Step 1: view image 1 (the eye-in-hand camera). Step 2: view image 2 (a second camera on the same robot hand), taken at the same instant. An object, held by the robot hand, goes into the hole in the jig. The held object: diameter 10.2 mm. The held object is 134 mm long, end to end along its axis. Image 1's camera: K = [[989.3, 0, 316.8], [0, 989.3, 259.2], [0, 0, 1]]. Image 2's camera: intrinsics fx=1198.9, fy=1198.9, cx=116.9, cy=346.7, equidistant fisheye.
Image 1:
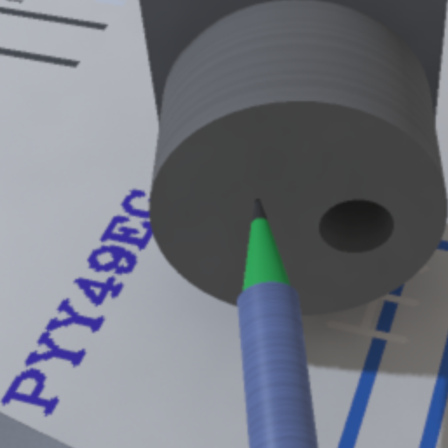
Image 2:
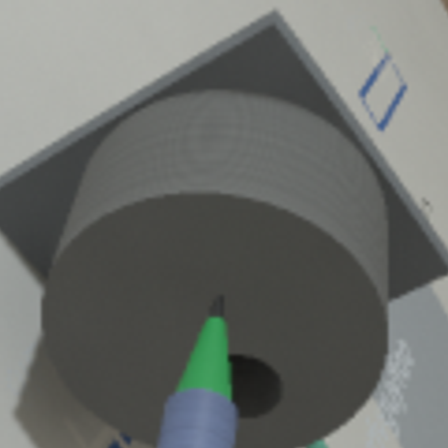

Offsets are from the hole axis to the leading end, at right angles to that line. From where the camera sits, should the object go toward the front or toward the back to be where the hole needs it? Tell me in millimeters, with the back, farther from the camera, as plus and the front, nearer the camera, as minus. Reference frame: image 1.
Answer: +9.0 mm
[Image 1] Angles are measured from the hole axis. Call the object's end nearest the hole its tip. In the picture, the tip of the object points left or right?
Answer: left
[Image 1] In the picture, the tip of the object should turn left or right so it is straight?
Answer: right
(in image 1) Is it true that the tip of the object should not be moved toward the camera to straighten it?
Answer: Yes
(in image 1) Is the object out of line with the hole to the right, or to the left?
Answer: left
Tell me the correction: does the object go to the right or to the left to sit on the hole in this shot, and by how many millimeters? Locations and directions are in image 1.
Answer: To the right, 18.0 millimeters
